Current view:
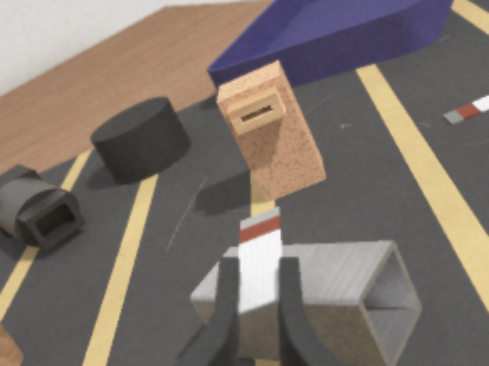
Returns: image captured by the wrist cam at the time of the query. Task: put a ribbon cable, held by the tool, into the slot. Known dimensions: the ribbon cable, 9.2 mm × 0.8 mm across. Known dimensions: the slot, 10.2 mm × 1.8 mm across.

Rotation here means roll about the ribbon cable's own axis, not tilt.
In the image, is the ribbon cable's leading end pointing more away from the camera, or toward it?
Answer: away
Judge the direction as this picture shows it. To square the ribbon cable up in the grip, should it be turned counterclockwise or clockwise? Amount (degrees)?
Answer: clockwise, 24 degrees
